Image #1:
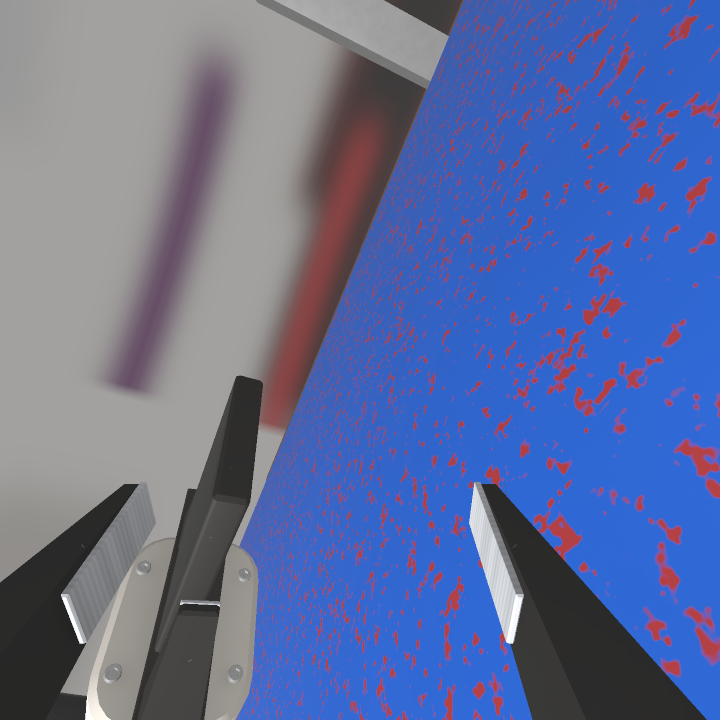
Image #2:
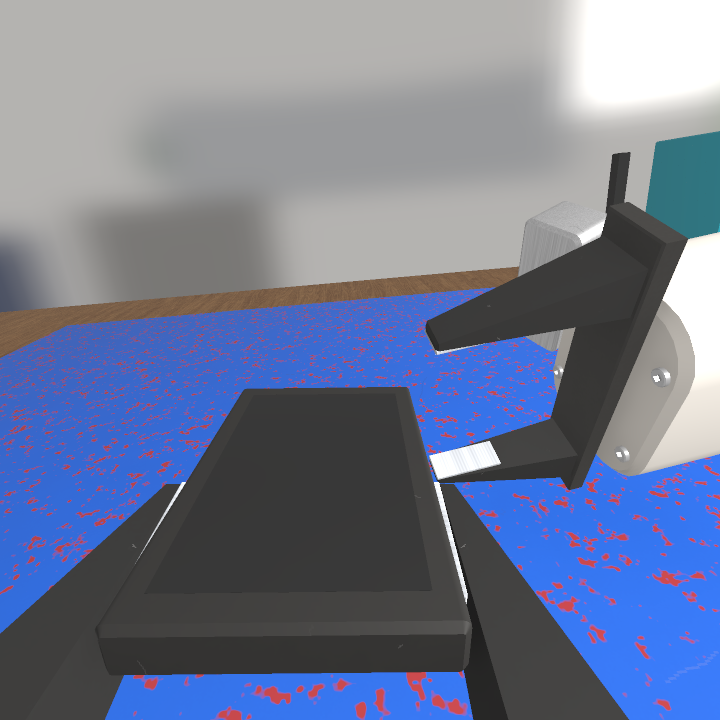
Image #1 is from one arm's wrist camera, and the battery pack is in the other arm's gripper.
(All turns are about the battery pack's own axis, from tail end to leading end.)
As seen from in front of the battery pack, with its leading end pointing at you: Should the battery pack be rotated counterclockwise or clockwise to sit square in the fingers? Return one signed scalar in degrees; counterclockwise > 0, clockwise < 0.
1
